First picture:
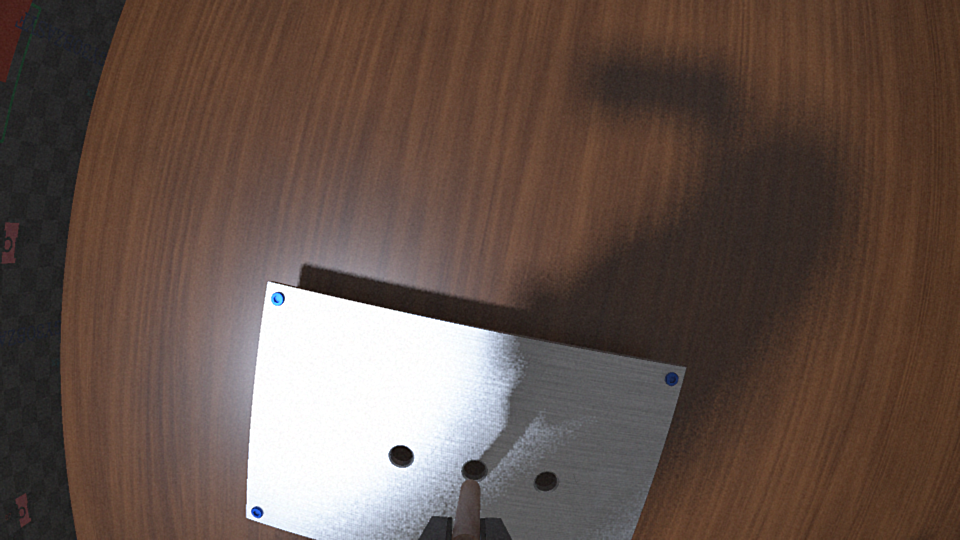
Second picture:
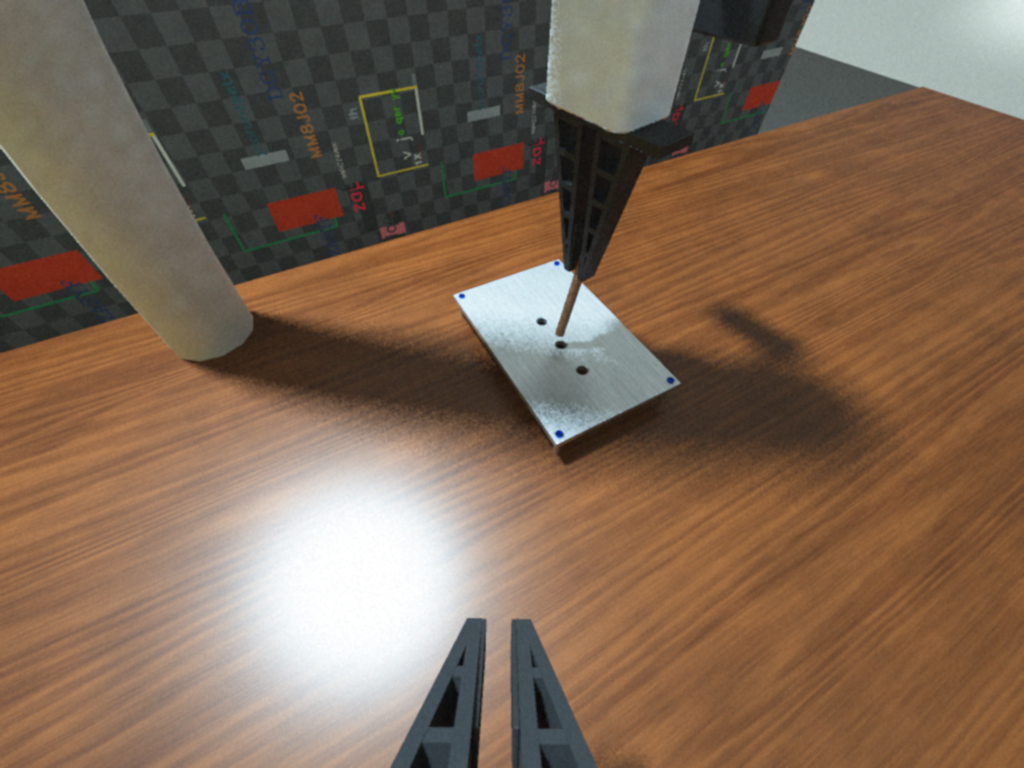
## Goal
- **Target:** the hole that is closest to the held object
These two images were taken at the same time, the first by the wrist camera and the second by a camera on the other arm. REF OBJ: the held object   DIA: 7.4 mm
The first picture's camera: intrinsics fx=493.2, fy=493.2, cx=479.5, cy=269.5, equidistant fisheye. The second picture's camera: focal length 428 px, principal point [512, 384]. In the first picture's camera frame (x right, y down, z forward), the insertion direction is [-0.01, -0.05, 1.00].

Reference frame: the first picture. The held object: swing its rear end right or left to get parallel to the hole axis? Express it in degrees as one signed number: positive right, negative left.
+1
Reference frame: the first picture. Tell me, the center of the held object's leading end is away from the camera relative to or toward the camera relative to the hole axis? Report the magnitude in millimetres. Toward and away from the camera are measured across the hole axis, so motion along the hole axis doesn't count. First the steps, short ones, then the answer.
The first picture: tip at [470, 488], hole at [474, 471]
The second picture: tip at [559, 334], hole at [561, 344]
Let g be the gap along the axis, d the offset away from the first picture's camera, and s the offset to the right in the first picture
s ≈ -1.6 mm
In the first picture it looks 6.7 mm out along the axis: 0.44 g + 0.9 d + 0.01 s = 6.7
In the second picture it looks 7.2 mm out along the axis: 0.69 g - 0.56 d - 0.47 s = 7.2
Solving: g = 11.0 mm, d = 2.1 mm
Answer: 2.1 mm away
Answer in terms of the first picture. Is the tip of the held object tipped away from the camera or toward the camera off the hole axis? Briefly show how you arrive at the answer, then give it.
If it were straight, the held object would be seen about 28° from end-on
It's seen about 13° from end-on
Its rear end leans 28 - 13 = 15° toward the camera, so its tip points away from the camera
Answer: away
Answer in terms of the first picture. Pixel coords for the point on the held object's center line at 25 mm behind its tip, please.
[468, 505]
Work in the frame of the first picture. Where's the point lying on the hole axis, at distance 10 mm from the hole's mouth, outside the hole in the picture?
[474, 482]
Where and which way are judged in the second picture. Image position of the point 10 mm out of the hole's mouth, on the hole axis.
[562, 335]
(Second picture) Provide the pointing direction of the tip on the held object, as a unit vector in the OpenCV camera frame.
[-0.20, 0.73, 0.65]
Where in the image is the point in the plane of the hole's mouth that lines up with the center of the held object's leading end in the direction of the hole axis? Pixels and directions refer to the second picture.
[557, 344]
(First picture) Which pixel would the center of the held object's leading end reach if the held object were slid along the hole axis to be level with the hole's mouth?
[470, 475]
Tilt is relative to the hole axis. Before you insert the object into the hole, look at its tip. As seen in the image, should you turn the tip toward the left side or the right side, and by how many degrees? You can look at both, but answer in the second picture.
The right side, 9 degrees
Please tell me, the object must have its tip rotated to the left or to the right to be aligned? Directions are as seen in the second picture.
To the right.
